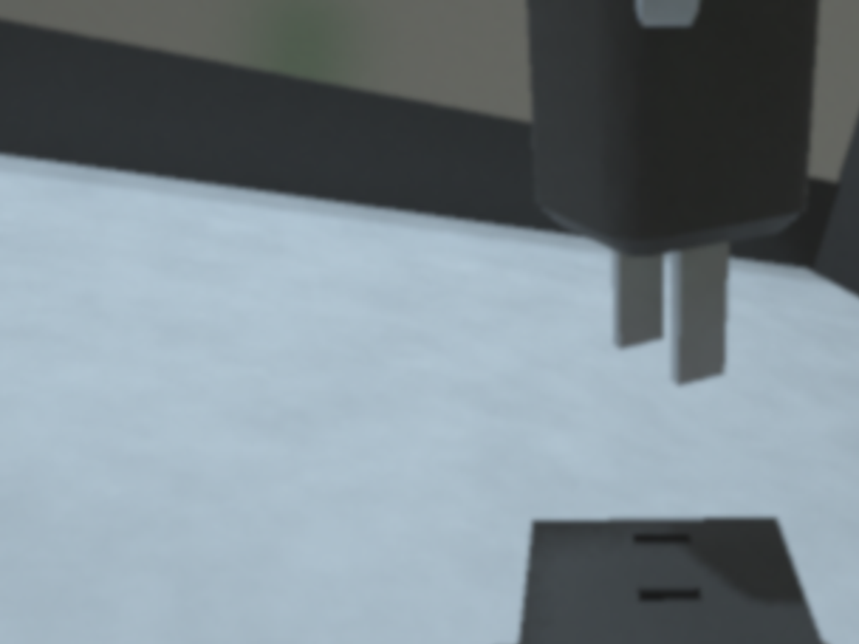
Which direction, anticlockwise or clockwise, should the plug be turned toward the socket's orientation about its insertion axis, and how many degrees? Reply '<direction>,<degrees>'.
clockwise,29

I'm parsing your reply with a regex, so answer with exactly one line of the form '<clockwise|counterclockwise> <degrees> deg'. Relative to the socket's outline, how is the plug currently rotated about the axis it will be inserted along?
counterclockwise 29 deg

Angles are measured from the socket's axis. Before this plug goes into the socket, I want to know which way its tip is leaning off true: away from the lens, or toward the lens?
Away from the lens

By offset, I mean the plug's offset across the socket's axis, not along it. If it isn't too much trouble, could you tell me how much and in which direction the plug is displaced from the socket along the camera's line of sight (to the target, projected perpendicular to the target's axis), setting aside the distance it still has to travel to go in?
4.9 mm away from the camera

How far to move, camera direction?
4.9 mm toward the camera.
